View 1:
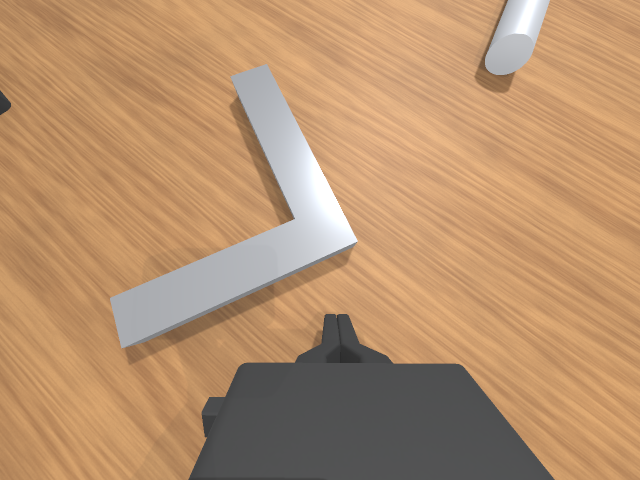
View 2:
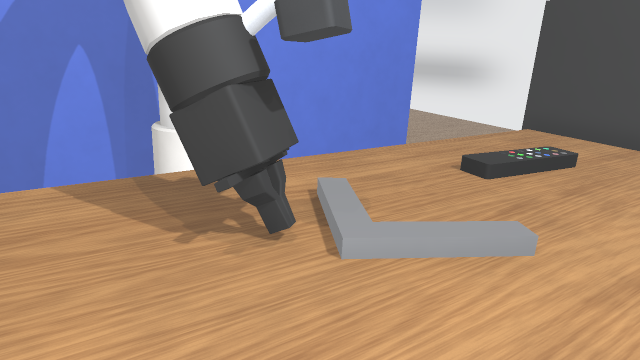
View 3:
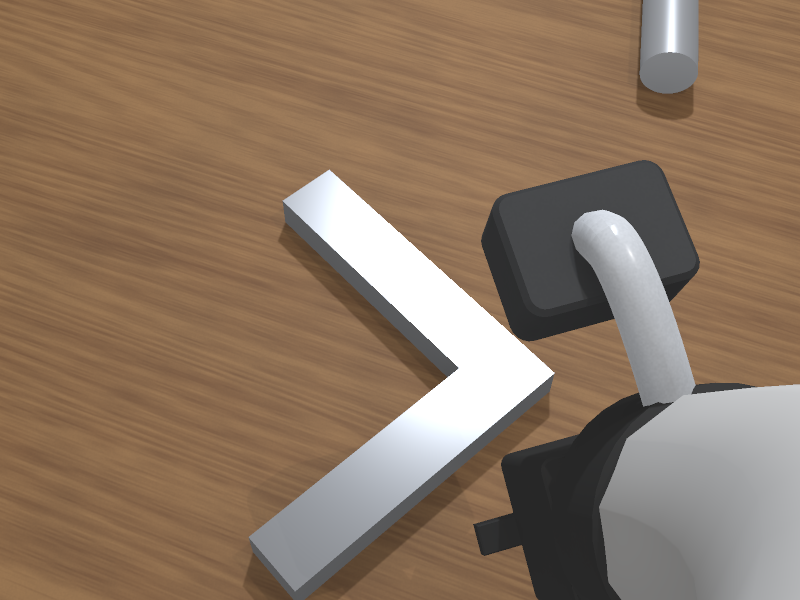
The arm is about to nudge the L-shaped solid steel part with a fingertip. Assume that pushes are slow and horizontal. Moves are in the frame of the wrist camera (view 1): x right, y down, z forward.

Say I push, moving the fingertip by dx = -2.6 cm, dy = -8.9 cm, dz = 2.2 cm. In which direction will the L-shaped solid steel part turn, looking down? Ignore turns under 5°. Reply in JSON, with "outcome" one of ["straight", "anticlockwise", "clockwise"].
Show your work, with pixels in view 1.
The push goes from (336, 328) to (291, 169).
In view 1, it goes mostly up.
The center of mass is at (262, 206).
The push's line passes right of the center of mass.
Pushing up, right of the center of mass, turns it counterclockwise.
Answer: {"outcome": "anticlockwise"}
